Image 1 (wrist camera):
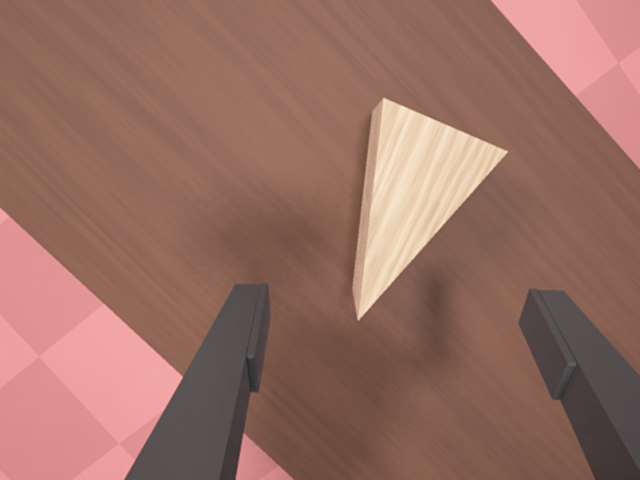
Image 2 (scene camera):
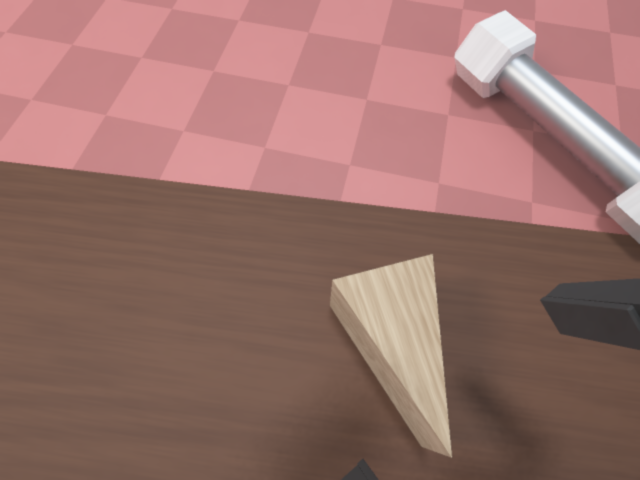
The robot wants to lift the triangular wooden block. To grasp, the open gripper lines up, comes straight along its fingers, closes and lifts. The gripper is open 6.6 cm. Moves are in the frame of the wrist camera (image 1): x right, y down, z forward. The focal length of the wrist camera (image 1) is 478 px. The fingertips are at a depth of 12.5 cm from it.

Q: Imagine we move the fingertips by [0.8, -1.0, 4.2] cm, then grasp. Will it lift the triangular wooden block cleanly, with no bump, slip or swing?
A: No.
